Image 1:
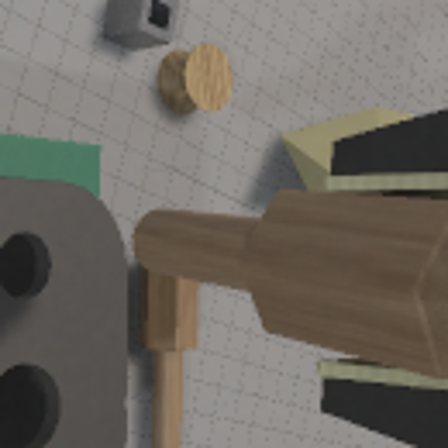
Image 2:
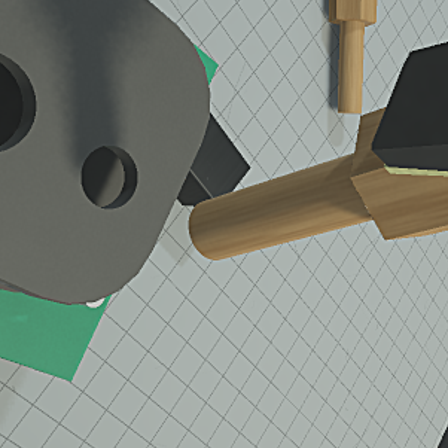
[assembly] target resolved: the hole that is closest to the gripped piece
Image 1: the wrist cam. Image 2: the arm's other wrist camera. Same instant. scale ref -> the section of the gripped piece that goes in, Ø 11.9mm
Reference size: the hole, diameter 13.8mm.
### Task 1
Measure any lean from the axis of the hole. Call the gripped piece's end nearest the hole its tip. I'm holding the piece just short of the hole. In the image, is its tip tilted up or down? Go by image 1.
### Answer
Up
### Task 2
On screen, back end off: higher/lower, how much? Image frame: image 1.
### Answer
Lower, 5°
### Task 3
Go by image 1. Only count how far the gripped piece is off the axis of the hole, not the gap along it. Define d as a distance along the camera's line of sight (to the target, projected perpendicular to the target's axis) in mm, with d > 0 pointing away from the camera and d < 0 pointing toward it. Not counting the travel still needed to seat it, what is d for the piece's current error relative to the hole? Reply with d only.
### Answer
7.6
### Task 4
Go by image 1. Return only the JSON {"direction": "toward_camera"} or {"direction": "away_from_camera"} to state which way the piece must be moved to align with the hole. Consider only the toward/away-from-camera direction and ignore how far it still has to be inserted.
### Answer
{"direction": "toward_camera"}
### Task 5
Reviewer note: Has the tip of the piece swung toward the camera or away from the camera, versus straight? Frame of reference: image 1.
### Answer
The tip has swung 16° away from the camera.
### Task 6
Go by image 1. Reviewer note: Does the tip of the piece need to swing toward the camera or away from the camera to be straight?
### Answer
The tip needs to swing 16° toward the camera.
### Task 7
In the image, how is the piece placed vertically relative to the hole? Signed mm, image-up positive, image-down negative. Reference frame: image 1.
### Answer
+4.9 mm
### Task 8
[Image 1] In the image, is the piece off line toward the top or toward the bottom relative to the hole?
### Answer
Toward the top
